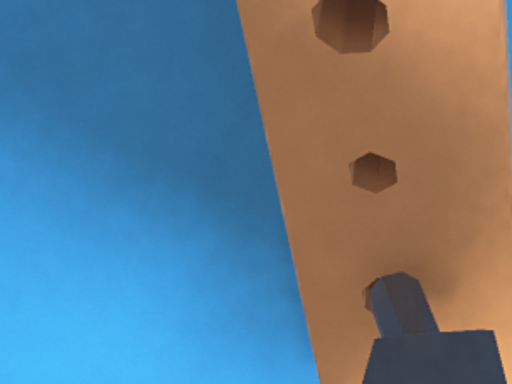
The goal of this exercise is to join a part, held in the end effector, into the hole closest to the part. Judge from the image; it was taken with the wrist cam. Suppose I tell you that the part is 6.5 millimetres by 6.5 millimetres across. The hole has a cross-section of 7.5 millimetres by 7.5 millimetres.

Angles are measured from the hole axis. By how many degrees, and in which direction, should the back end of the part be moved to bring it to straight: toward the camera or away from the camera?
9°, away from the camera
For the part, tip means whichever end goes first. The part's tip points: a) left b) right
a
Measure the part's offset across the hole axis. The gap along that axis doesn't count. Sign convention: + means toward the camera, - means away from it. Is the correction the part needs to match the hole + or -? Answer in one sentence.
The correction is -.
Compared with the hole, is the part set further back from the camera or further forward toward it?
Further forward
